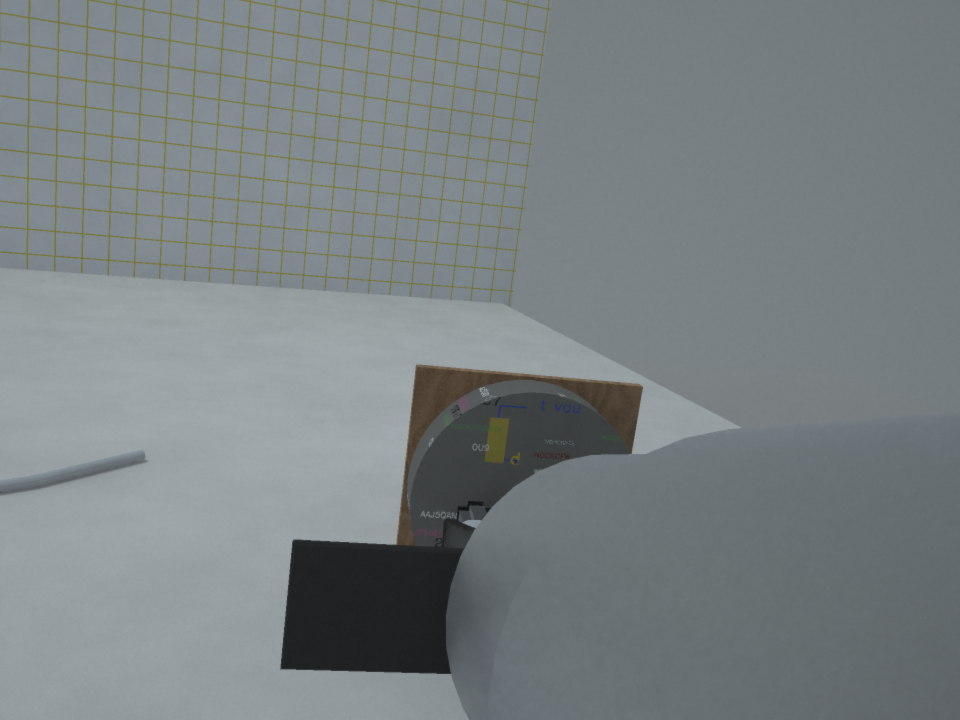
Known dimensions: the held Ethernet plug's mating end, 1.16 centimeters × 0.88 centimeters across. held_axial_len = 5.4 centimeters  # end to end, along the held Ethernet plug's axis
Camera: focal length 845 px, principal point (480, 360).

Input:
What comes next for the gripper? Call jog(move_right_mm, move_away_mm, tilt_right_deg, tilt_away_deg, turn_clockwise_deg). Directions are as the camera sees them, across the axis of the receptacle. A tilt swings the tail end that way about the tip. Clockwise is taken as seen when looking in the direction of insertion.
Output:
jog(0.0, 0.0, 0, 0, 0)
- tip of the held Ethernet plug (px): (475, 520)
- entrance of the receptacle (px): (473, 516)
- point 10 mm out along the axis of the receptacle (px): (477, 528)
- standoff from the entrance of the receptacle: 2.8 mm
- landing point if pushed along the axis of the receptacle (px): (473, 516)
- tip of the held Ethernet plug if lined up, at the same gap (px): (475, 520)
